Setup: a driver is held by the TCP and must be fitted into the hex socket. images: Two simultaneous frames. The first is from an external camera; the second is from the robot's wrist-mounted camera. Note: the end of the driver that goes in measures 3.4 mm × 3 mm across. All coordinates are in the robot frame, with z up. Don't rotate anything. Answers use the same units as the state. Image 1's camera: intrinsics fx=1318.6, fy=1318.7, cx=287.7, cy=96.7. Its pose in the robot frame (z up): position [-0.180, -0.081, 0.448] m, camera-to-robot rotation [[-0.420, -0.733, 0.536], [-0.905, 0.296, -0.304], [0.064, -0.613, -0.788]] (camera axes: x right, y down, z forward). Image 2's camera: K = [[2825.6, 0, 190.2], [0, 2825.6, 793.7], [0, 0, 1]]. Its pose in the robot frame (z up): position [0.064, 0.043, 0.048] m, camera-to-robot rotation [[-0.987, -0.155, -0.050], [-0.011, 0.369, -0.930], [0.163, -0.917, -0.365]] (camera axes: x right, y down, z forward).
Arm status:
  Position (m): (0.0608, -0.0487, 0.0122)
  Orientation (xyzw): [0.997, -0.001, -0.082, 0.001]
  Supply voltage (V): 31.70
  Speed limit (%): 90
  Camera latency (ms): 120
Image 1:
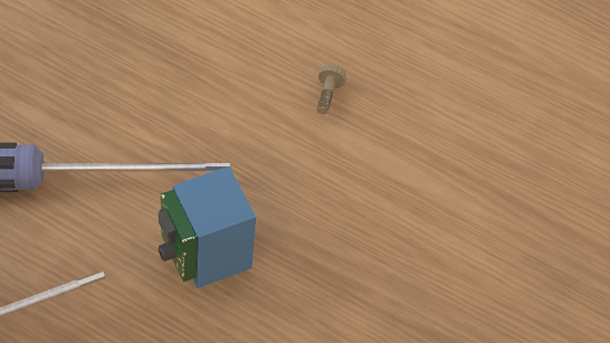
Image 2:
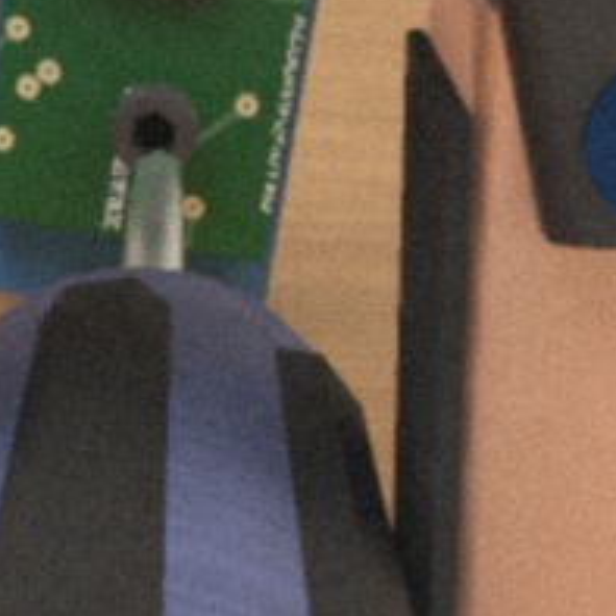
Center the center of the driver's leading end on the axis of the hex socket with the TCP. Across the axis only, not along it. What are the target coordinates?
(0.0615, -0.0487, 0.0113)
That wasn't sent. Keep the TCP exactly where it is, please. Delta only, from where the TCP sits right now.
(0.0000, 0.0000, 0.0000)
